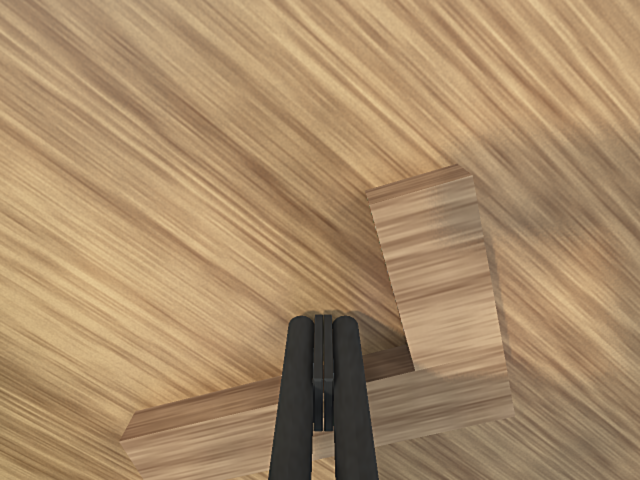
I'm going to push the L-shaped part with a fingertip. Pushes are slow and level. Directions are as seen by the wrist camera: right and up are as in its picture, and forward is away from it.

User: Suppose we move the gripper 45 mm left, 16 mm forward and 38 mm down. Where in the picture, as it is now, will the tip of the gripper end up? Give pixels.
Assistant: [193, 435]

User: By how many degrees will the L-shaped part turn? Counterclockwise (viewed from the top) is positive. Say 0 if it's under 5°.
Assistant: 12
